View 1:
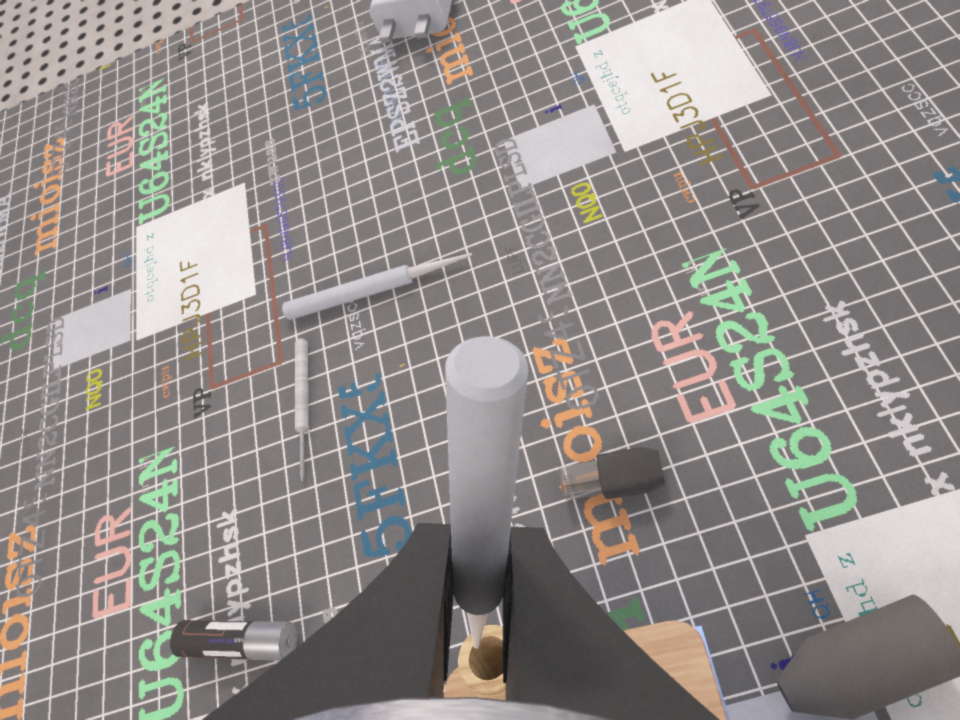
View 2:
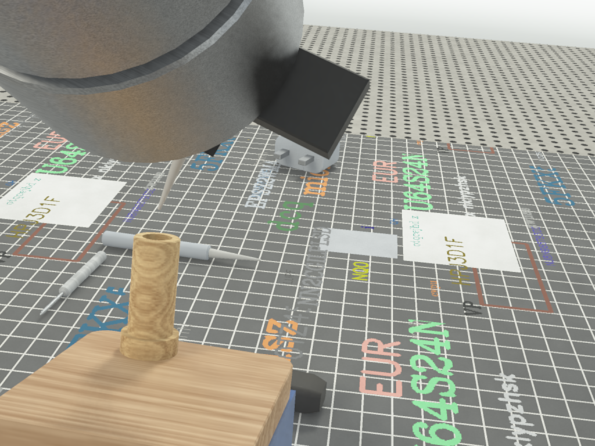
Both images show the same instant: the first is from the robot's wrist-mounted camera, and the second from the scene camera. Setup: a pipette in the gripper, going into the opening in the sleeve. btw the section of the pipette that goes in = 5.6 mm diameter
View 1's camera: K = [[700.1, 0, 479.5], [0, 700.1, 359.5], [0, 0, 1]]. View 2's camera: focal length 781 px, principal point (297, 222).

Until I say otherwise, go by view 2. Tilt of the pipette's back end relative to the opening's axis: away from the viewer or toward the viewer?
toward
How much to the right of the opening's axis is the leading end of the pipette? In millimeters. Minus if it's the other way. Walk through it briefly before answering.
Tip at (159, 209), opening at (157, 237)
Gap along the axis ≈ 9.3 mm
Pushed straight in, it lands at (156, 237)
Its miss has a component of 0.4 px to the left
Scale that way ≈ 3.12 px/mm
Offset = 0.4 / 3.12 = 0.1 mm
So: -0.1
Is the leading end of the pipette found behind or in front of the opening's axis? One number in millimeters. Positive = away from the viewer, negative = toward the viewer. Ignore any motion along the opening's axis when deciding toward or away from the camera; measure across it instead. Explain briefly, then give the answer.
View 2: tip at (159, 209), opening at (157, 237)
View 1: tip at (476, 646), opening at (488, 657)
Let g be the gap along the axis, d the offset away from view 2's camera, and s the offset to the right in view 2
s ≈ -0.1 mm
In view 2 it looks 9.0 mm out along the axis: 0.98 g + 0.21 d = 9.0
In view 1 it looks 3.6 mm out along the axis: 0.41 g + 0.86 d - 0.3 s = 3.6
Solving: g = 9.2 mm, d = -0.3 mm
So: -0.3
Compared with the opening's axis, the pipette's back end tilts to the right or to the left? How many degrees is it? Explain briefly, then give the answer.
Tip at (159, 209)
10 mm back along its center line: (170, 181)
If it were straight, that would be at (161, 178)
The difference has a component of 9.0 px to the right
At about 3.17 px/mm, that's 9.0 / 3.17 = 2.8 mm
Its back end leans asin(2.8 / 10) = 16° that way, so its tip points to the left
So: 16° right
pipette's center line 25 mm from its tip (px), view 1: (477, 604)
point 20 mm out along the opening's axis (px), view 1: (460, 627)
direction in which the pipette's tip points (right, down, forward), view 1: [-0.02, 0.63, 0.78]
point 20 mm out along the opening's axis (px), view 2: (161, 176)
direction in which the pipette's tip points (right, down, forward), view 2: [-0.40, 0.88, 0.26]
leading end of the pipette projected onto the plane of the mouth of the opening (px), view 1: (488, 659)
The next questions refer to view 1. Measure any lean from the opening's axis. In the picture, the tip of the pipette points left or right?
left
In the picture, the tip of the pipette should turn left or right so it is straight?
right
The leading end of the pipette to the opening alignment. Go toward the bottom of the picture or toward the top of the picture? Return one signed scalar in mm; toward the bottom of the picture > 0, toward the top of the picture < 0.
-0.3
